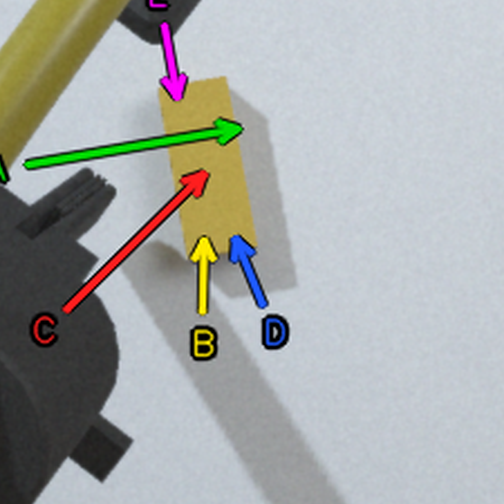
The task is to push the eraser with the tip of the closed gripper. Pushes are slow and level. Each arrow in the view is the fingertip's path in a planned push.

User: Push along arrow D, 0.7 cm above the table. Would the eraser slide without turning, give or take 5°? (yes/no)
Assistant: yes

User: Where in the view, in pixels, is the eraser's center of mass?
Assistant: (206, 168)

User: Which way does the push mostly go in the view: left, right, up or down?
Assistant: up
